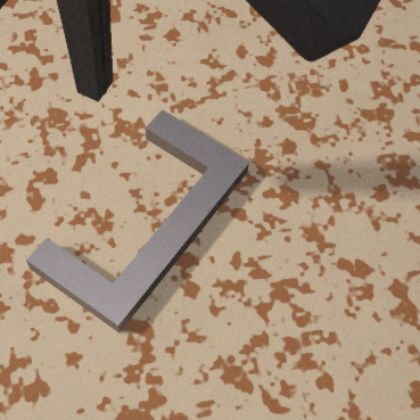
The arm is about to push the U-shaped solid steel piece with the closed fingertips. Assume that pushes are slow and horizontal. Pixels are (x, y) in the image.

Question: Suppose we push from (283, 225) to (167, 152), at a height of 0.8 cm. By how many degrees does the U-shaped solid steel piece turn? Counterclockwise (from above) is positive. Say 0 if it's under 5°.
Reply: 31
